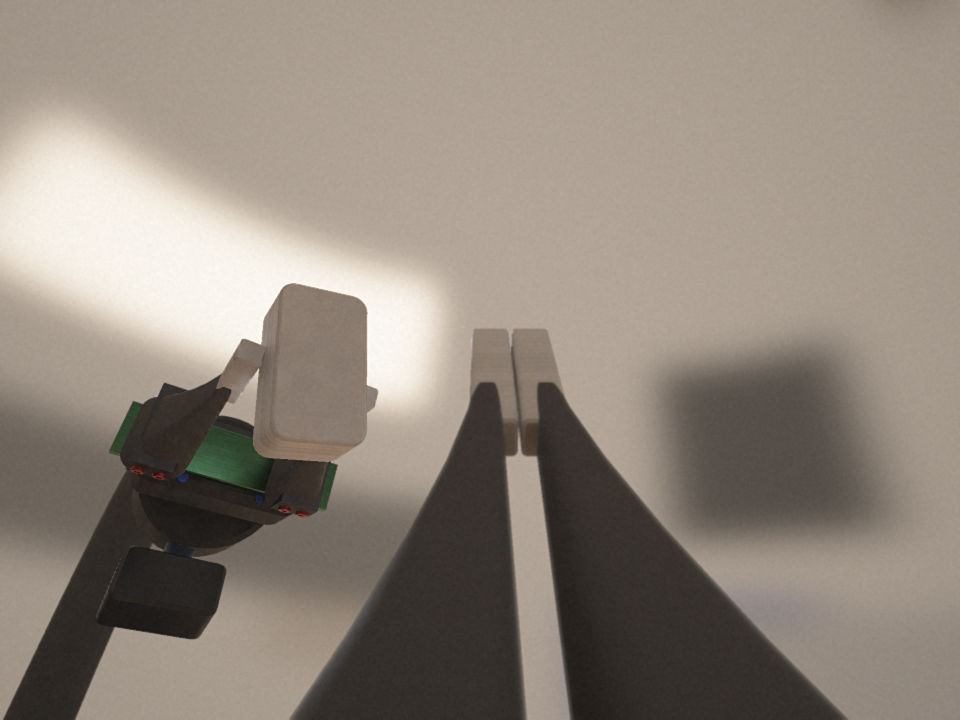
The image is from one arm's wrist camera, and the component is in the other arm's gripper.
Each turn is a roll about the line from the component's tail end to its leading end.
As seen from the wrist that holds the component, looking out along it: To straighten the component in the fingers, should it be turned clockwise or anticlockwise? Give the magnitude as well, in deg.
anticlockwise, 14°
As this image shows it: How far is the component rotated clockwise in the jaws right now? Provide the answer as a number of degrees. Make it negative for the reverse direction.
-14
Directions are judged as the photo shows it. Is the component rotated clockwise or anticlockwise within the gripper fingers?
anticlockwise
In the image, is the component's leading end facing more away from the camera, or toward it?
toward
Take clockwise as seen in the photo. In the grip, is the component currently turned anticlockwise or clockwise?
anticlockwise
